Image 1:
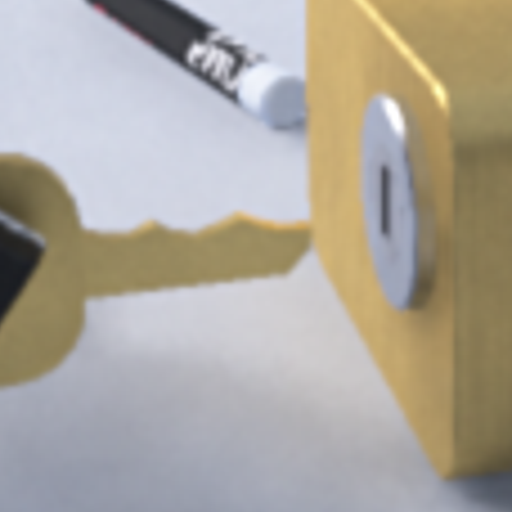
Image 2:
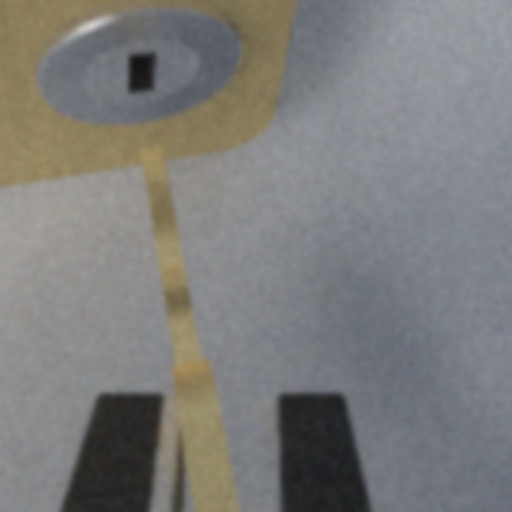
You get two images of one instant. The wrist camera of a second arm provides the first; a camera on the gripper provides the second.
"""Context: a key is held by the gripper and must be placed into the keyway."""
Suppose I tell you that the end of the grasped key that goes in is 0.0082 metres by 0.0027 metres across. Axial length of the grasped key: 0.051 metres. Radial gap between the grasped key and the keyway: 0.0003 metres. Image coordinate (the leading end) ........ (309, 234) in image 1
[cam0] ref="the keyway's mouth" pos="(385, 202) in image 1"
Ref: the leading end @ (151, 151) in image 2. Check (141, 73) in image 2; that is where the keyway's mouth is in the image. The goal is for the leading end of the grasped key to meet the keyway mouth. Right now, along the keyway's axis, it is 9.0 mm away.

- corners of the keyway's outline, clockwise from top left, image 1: (381, 161), (389, 171), (389, 243), (382, 232)
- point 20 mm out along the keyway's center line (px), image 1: (213, 221)
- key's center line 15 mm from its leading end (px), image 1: (178, 249)
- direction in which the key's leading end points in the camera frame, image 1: [0.96, -0.07, 0.29]
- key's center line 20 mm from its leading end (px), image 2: (181, 323)
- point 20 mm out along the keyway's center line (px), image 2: (168, 229)
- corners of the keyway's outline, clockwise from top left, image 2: (127, 54), (155, 50), (155, 90), (128, 94)
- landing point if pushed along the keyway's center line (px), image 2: (140, 85)
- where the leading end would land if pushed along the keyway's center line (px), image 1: (385, 225)

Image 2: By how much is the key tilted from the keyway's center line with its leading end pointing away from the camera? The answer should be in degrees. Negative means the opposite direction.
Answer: 0.1

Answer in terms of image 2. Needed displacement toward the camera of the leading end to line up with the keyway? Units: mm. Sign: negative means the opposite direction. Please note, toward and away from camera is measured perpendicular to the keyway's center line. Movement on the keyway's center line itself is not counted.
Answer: 2.9

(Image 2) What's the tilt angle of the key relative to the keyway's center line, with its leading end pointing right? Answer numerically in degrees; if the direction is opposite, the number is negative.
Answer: -0.4

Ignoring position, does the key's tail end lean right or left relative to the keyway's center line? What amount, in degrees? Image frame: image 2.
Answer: 0.4° right

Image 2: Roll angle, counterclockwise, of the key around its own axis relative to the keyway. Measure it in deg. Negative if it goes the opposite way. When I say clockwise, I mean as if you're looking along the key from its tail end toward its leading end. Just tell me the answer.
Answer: 3.8
